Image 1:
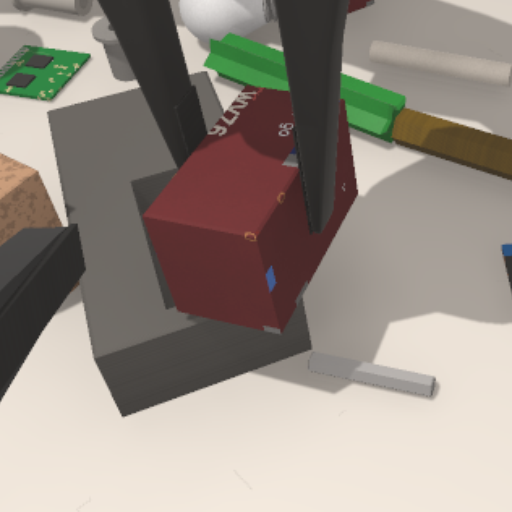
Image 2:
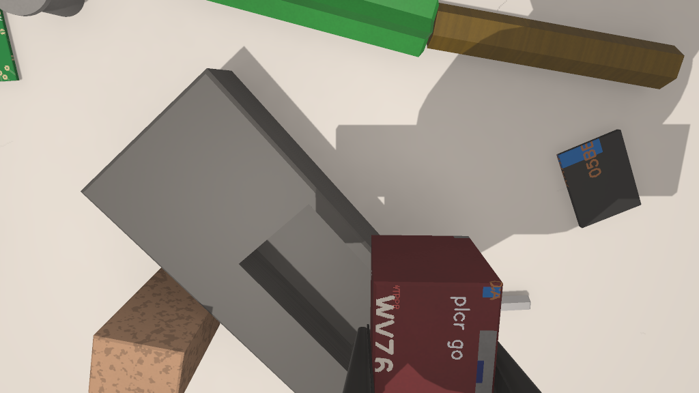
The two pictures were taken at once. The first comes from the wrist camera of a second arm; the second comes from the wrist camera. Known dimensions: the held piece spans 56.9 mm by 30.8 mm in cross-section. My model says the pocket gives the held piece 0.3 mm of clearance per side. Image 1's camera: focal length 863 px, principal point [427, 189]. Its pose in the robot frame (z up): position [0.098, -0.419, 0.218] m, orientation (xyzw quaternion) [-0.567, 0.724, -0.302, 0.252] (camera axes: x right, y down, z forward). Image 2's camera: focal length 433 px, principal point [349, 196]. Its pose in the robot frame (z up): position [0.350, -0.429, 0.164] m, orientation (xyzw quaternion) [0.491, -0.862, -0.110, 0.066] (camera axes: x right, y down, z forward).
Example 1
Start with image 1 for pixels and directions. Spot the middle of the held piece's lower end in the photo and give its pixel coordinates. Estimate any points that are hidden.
[274, 250]

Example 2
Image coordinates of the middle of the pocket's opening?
[198, 224]

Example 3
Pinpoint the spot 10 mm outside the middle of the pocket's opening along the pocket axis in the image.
[191, 201]

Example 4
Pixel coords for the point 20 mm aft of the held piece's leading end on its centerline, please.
[261, 199]

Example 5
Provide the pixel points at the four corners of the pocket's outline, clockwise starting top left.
[130, 181], [226, 153], [275, 273], [165, 309]

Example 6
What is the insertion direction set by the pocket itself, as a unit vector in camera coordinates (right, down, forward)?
[0.02, 0.72, 0.69]

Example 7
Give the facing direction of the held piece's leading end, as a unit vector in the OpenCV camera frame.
[0.05, 0.75, 0.66]

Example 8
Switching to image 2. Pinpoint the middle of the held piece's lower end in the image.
[416, 315]

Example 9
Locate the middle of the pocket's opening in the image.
[331, 294]

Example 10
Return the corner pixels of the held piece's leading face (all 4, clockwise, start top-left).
[373, 236], [465, 237], [455, 388], [371, 386]

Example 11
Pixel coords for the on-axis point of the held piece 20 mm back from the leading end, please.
[424, 349]

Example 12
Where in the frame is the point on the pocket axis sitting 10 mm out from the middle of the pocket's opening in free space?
[330, 309]

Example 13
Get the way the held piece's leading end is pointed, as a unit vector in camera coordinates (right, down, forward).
[0.03, -0.23, 0.97]

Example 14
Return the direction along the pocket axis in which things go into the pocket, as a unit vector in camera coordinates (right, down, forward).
[-0.01, -0.25, 0.97]

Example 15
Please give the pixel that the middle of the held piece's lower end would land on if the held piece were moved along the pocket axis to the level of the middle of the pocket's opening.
[414, 310]

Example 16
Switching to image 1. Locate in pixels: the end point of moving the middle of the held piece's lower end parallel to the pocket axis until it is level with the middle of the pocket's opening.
[275, 258]

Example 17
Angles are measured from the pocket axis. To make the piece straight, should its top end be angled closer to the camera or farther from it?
It should be angled closer to the camera.

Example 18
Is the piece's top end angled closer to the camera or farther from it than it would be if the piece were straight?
It's angled farther from the camera.

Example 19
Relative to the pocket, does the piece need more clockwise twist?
No.

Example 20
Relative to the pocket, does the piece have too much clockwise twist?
Yes.

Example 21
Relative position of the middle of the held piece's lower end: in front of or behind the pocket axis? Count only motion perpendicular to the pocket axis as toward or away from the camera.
In front

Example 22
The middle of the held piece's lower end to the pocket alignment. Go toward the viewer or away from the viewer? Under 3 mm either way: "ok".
Away

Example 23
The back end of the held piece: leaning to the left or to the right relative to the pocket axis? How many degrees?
Left, 1 degree

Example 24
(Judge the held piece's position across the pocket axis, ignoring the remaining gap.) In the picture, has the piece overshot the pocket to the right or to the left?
It has overshot to the right.

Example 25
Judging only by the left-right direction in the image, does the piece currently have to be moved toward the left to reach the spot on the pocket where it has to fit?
Yes

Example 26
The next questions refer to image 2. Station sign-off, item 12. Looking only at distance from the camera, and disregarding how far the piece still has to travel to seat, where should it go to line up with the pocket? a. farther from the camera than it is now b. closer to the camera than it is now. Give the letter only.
b

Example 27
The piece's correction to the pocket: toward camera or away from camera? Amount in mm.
Toward camera, 9.4 mm.

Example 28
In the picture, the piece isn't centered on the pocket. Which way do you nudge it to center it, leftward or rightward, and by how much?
Leftward, 27.5 mm
